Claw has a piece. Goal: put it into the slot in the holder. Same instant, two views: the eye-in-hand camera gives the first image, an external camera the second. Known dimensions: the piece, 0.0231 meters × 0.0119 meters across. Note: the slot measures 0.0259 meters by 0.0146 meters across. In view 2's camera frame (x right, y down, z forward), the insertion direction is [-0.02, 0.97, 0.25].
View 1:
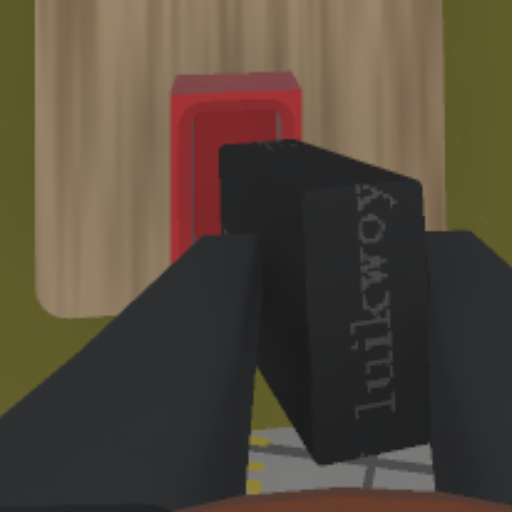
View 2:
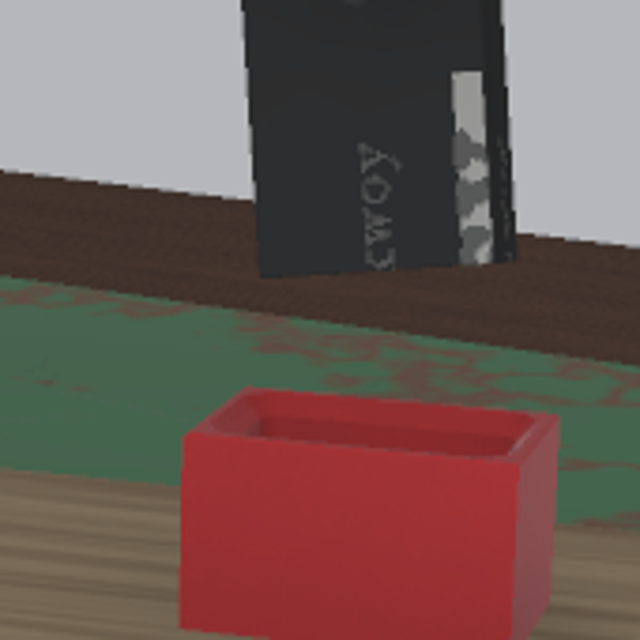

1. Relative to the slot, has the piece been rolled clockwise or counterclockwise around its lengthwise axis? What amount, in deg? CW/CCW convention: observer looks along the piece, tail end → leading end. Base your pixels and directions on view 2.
1° counterclockwise
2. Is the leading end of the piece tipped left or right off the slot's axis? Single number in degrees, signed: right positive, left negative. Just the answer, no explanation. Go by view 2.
+6
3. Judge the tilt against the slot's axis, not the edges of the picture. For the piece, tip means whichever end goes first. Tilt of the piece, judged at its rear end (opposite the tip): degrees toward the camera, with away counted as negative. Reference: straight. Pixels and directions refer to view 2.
-11°
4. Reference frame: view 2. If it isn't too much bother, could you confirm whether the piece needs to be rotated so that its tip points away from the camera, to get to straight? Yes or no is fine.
Yes
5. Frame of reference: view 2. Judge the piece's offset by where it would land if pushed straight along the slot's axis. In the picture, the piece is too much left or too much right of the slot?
Too much right
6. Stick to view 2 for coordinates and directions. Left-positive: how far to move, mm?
0.9 mm
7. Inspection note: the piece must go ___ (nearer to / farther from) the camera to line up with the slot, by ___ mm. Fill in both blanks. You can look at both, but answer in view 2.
Nearer to, 3.0 mm
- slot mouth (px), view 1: x=237, y=194
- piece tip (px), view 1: x=261, y=224
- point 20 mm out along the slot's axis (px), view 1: x=240, y=238
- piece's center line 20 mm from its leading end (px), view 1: x=296, y=254
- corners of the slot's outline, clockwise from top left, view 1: x=190, y=114, x=282, y=110, x=283, y=272, x=191, y=279
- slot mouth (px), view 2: x=374, y=422
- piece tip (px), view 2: x=389, y=270
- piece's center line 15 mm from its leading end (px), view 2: x=379, y=114
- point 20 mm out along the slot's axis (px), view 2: x=382, y=218
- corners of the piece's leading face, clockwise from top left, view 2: x=257, y=279, x=496, y=263, x=519, y=261, x=289, y=277
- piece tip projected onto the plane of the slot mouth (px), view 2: x=384, y=415
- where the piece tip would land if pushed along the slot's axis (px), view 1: x=257, y=194
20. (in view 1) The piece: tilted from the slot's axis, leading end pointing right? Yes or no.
no
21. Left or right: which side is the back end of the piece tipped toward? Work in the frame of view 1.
Right
